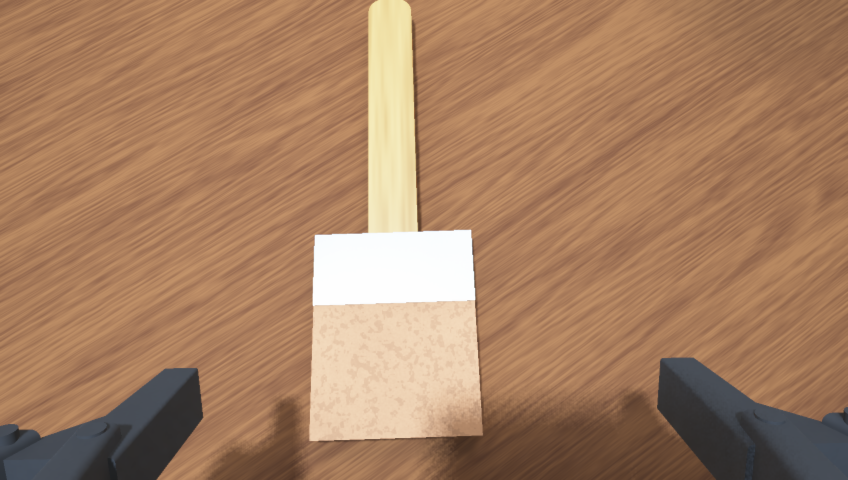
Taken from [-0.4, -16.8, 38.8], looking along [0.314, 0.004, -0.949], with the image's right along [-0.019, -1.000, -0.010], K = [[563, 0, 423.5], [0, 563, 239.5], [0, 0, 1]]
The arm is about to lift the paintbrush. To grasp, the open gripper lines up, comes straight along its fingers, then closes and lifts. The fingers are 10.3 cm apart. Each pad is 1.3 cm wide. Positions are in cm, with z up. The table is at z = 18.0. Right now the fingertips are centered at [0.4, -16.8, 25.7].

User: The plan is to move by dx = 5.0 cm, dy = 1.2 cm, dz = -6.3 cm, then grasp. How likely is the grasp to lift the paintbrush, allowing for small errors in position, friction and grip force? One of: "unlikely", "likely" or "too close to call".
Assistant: too close to call
